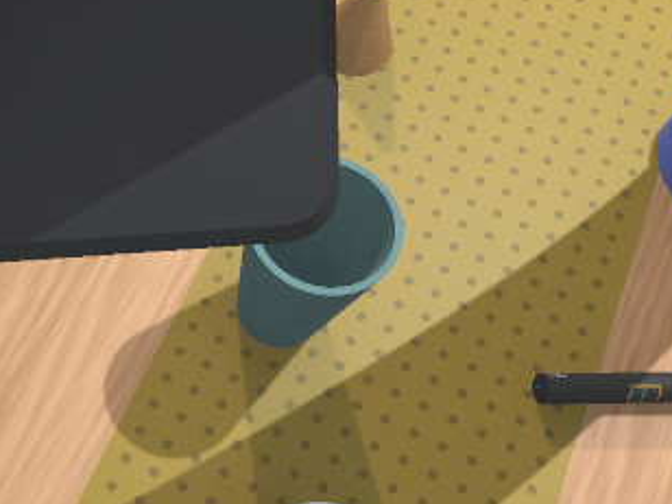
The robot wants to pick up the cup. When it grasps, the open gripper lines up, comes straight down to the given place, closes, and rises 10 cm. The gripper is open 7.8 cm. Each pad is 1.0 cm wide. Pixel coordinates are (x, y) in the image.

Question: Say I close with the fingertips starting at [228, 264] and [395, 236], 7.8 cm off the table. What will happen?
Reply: It's held firmly, and lifts cleanly.
